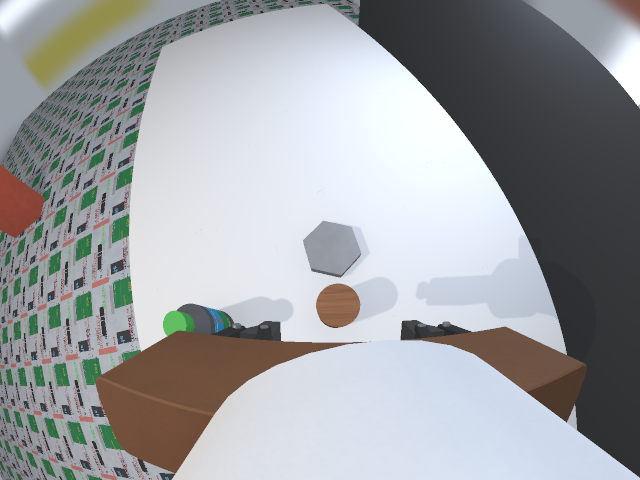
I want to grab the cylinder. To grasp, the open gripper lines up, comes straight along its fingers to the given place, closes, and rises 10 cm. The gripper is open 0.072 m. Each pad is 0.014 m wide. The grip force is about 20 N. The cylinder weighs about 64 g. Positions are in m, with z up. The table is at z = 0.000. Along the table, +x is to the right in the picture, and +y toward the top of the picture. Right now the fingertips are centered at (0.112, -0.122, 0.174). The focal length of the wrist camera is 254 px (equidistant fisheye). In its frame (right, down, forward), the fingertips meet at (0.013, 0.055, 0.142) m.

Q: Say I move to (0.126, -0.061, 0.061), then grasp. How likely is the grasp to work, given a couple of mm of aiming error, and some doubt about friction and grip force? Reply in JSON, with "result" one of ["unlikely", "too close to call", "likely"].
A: {"result": "unlikely"}

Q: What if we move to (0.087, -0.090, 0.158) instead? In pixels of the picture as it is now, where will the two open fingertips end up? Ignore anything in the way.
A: (250, 284) and (356, 286)

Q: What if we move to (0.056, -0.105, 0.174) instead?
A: (197, 300) and (307, 306)

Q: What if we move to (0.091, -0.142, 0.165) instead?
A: (250, 361) and (364, 364)

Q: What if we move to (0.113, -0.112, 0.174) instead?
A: (282, 316) and (401, 316)
